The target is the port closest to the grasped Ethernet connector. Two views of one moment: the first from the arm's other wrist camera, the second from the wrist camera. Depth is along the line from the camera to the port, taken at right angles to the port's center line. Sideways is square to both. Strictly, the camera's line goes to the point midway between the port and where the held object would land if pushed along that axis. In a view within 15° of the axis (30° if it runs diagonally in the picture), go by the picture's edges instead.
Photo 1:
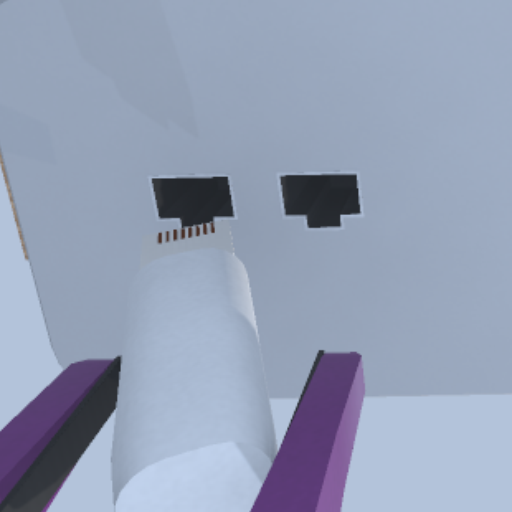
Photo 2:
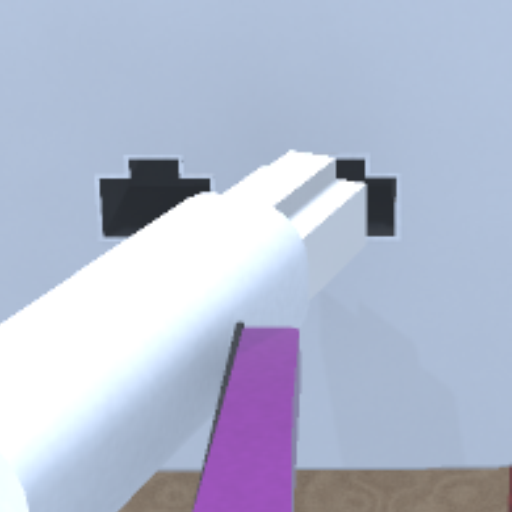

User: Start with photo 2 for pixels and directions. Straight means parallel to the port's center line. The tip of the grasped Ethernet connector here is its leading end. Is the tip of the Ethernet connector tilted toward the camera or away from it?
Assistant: toward

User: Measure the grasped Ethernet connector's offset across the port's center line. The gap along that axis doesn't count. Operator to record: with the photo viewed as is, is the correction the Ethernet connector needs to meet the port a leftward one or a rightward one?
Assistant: Rightward

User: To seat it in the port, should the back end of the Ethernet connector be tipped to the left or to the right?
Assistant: right

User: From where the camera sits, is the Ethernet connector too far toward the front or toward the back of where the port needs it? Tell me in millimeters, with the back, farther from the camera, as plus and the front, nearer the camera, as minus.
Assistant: -3.7 mm
